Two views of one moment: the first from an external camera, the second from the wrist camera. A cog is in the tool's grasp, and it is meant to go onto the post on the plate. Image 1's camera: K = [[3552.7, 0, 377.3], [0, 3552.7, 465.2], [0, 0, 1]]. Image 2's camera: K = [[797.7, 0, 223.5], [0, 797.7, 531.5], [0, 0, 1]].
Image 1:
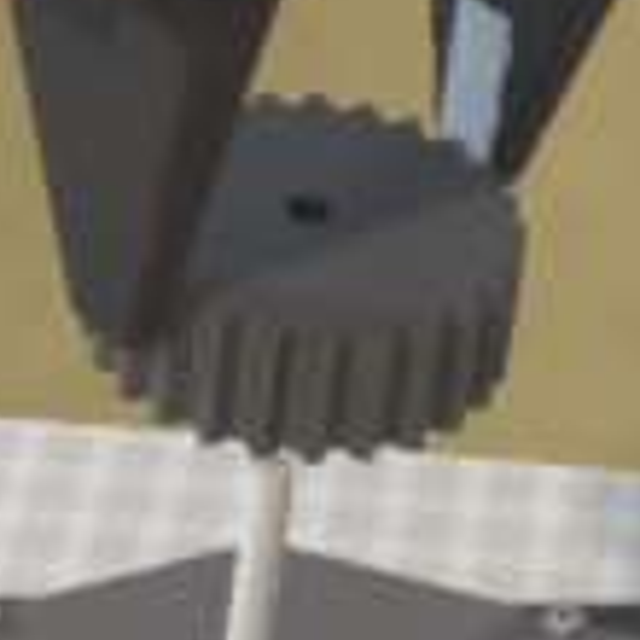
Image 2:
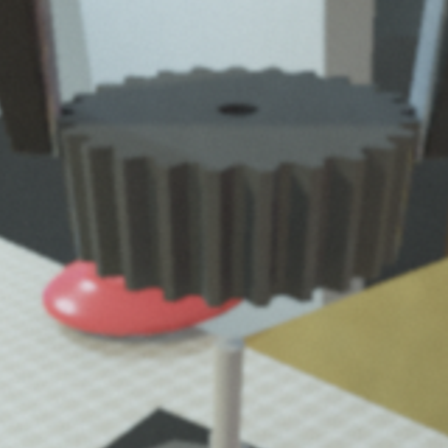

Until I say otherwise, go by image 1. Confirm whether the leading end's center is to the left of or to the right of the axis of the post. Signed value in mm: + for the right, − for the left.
+0.5

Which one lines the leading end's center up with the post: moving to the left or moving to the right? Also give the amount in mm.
left, 0.5 mm

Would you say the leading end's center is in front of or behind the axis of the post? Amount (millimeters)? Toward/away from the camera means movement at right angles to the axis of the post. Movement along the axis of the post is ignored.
behind, 0.5 mm

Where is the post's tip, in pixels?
x=272, y=465

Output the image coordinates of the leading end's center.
x=294, y=332

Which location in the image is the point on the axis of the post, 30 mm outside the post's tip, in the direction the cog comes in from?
x=301, y=243

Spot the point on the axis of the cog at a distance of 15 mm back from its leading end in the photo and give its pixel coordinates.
x=308, y=219

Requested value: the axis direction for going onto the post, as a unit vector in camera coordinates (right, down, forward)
[-0.12, 0.79, 0.59]

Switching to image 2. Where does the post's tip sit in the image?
x=228, y=343

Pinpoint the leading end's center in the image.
x=236, y=231

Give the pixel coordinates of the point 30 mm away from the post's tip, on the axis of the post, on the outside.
x=234, y=143

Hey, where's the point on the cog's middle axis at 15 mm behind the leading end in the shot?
x=237, y=119

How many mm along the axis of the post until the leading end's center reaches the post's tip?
18.0 mm

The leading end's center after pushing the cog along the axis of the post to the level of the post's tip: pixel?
x=233, y=343

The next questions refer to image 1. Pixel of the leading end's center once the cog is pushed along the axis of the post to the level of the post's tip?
x=277, y=463

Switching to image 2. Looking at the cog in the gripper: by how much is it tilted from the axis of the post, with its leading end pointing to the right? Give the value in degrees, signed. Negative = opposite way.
+1
